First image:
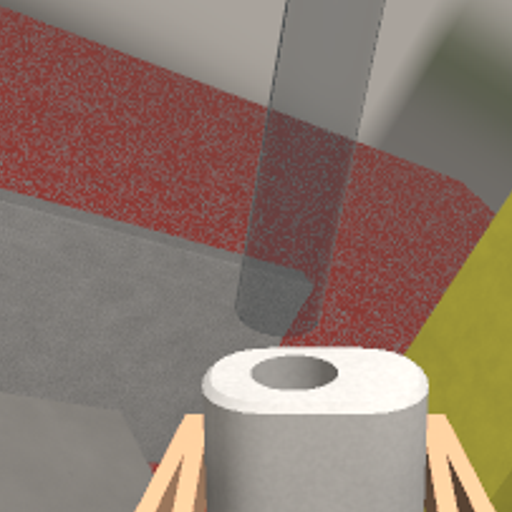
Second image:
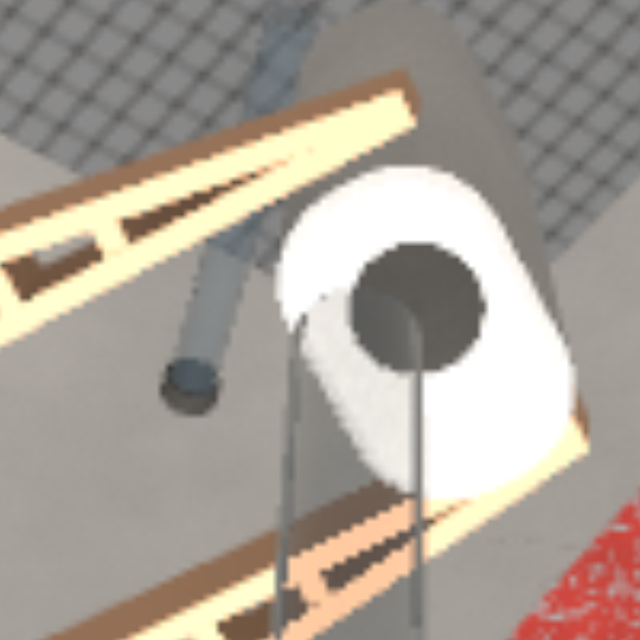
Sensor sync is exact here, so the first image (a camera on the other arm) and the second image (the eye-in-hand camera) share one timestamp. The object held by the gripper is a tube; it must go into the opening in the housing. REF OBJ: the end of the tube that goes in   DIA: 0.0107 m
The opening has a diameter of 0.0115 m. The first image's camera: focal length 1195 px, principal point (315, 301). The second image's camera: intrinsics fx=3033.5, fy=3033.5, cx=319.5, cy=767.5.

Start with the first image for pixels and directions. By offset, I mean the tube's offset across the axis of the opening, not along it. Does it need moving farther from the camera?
Yes.
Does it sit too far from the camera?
No.
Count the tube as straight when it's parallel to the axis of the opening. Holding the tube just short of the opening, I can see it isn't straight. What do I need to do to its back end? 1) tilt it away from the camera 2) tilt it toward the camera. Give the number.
1
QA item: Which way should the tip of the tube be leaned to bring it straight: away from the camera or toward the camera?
The tip should be leaned 6.6° toward the camera.
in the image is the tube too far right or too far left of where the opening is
too far left
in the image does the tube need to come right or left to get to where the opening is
right
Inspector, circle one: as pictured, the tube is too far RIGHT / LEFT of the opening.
Left
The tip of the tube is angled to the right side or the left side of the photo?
It is angled to the left side.
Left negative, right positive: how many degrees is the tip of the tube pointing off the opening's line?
-10.1°
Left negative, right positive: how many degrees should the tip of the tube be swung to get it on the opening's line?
10.1°
